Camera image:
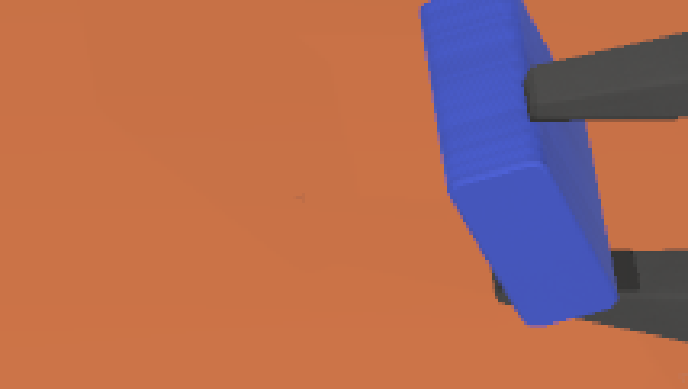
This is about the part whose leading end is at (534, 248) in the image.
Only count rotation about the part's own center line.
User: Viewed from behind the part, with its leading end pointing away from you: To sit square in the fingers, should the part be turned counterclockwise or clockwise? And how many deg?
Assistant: 25° counterclockwise

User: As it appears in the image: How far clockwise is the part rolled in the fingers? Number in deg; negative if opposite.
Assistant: -25
